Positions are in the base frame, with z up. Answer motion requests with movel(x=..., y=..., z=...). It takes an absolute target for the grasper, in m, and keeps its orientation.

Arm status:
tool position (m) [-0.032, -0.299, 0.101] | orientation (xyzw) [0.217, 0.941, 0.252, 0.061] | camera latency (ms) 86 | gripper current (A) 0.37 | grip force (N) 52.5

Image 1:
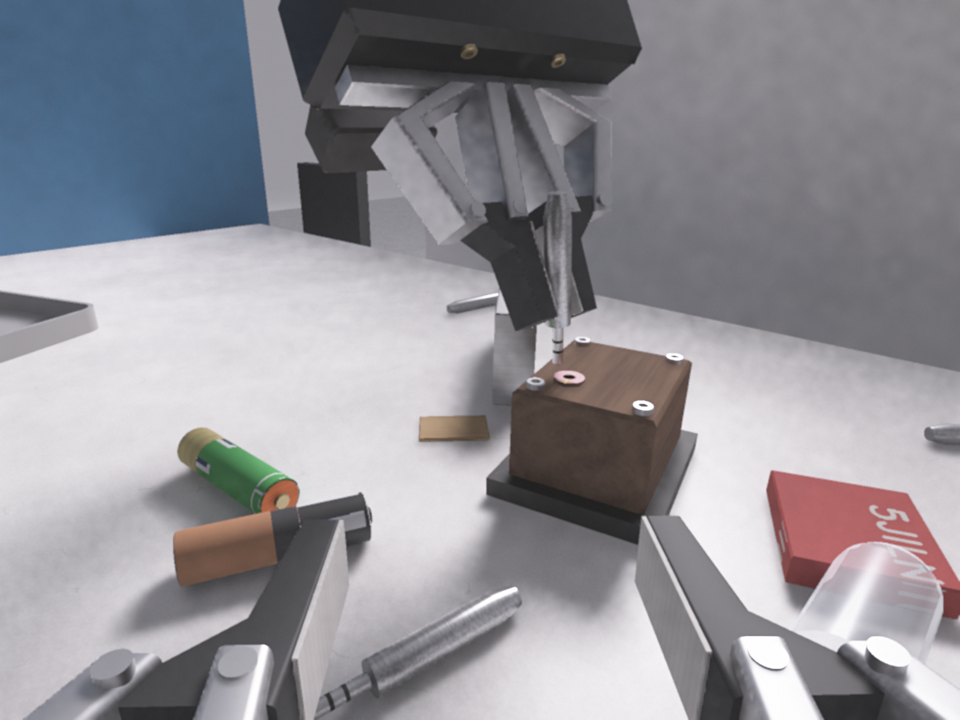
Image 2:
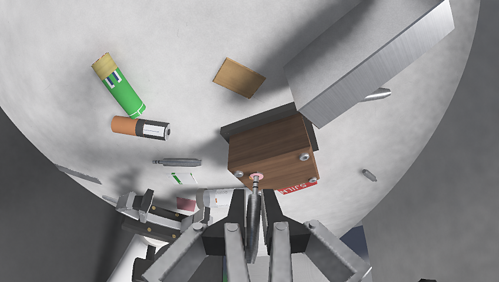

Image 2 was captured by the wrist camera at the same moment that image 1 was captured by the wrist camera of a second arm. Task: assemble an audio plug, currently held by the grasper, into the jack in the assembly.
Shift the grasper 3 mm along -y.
movel(x=-0.032, y=-0.302, z=0.101)
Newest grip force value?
52.5 N
